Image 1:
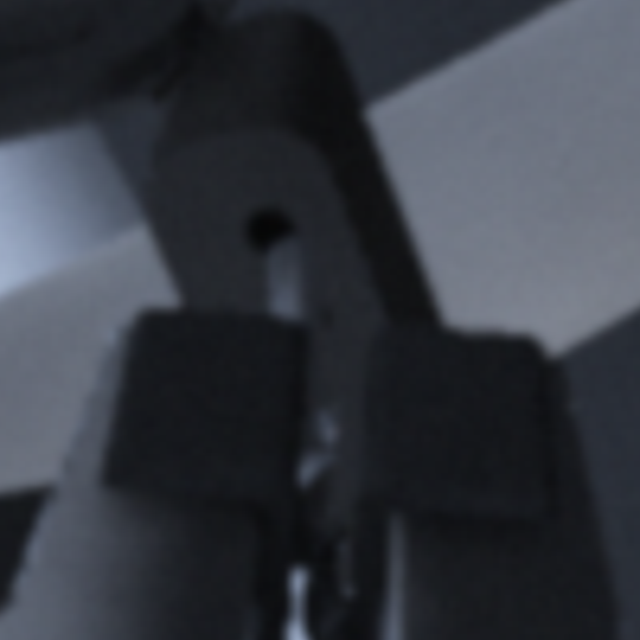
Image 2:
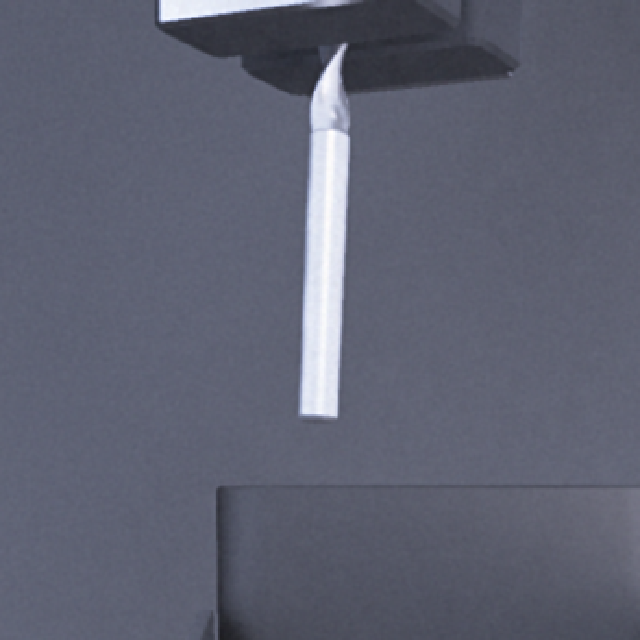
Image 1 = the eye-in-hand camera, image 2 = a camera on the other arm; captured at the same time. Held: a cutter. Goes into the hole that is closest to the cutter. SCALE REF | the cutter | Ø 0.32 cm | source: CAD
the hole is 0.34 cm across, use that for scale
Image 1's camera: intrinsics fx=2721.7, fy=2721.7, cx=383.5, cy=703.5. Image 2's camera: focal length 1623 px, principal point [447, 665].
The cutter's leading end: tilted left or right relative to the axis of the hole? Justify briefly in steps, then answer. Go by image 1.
Leading end at [292, 258]
30 mm back along its center line: [315, 488]
If it were straight, that would be at [269, 483]
The difference has a component of 47.1 px right
At about 18.03 px/mm, that's 47.1 / 18.03 = 2.6 mm
Its back end leans asin(2.6 / 30) = 5° that way, so its leading end points left
Answer: Left
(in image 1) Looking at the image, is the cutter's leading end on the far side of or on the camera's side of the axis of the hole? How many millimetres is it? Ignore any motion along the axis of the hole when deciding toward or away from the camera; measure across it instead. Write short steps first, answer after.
Image 1: leading end at [292, 258], hole at [270, 231]
Image 2: leading end at [317, 421], hole at [314, 487]
Let g be the gap along the axis, d the offset away from image 1's camera, and s the offset to the right in image 1
s ≈ 1.6 mm
In image 1 it looks 1.5 mm out along the axis: 0.4 g + 0.91 d - 0.01 s = 1.5
In image 2 it looks 5.2 mm out along the axis: 1.0 g + 0.01 d - 0.02 s = 5.2
Solving: g = 5.2 mm, d = -0.6 mm
Answer: Camera's side, 0.6 mm
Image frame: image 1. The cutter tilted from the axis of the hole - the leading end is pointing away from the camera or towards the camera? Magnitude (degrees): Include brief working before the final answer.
If it were straight, the cutter would be seen about 24° from end-on
It's seen about 25° from end-on
Its back end leans 25 - 24 = 1° away from the camera, so its leading end points towards the camera
Answer: Towards, 1 degree
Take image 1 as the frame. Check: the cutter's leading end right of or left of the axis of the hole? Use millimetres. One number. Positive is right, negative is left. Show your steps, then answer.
Leading end at [292, 258], hole at [270, 231]
Gap along the axis ≈ 5.2 mm
Pushed straight in, it lands at [295, 225]
Its miss has a component of 24.8 px right
Scale that way ≈ 15.11 px/mm
Offset = 24.8 / 15.11 = 1.6 mm
Answer: +1.6
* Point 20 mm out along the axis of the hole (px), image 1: [253, 366]
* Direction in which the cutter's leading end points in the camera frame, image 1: [-0.07, -0.56, 0.82]
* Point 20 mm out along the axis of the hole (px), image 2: [312, 228]
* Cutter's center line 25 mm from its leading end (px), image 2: [330, 106]
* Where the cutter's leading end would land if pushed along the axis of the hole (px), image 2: [318, 487]
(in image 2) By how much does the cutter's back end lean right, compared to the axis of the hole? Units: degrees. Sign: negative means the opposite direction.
+3
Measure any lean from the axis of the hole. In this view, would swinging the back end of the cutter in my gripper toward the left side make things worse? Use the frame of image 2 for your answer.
No
